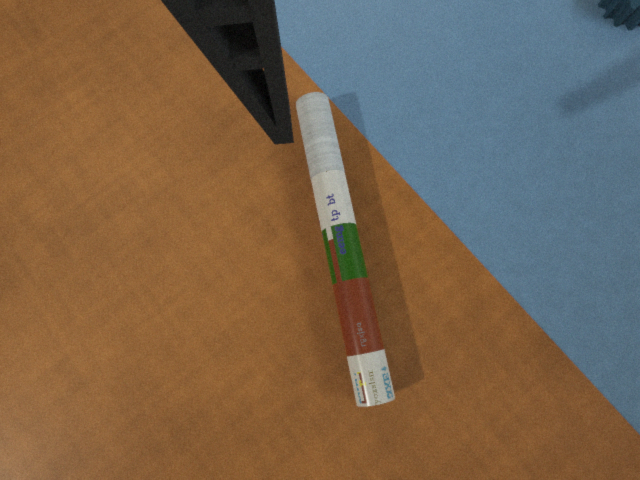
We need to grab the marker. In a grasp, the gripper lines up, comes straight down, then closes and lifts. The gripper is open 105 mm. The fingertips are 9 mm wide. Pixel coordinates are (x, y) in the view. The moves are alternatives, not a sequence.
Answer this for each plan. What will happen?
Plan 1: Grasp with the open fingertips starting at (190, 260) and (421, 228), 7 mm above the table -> It's held firmly, and lifts cleanly.
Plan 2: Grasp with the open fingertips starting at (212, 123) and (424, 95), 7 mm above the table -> It's held firmly, and lifts cleanly.
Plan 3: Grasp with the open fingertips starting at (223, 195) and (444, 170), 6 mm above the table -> It's held firmly, and lifts cleanly.
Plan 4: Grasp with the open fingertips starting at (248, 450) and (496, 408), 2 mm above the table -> The fingers miss it, and close on air.
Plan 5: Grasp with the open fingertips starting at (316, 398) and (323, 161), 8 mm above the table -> A finger hits the marker on the way in.
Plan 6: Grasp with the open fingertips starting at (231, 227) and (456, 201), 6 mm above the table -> It's held firmly, and lifts cleanly.
